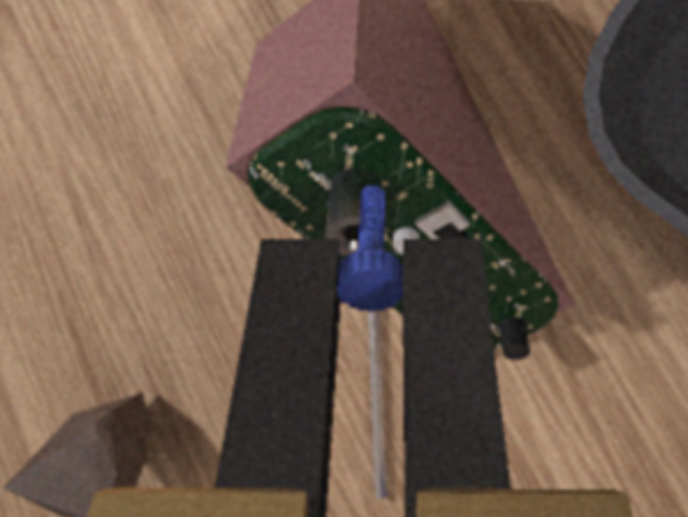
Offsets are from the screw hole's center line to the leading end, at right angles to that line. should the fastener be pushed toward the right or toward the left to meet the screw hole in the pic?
toward the left

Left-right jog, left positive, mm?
2.8 mm

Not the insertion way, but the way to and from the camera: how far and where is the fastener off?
10.4 mm too close to the camera
